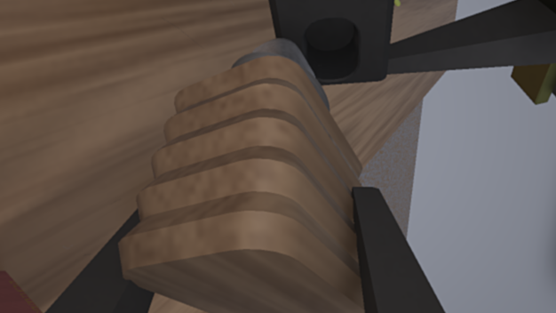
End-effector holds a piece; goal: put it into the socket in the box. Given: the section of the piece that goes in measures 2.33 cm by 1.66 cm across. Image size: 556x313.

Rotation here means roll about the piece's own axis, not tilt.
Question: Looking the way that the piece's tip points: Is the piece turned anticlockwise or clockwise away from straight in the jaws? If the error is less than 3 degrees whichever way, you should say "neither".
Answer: anticlockwise
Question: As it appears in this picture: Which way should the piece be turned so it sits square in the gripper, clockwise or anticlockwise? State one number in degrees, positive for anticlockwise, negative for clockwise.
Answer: -25
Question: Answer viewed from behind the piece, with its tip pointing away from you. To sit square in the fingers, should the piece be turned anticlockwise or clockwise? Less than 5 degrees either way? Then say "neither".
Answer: clockwise
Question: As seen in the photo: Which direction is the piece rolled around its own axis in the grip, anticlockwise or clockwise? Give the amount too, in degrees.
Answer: 25 degrees anticlockwise
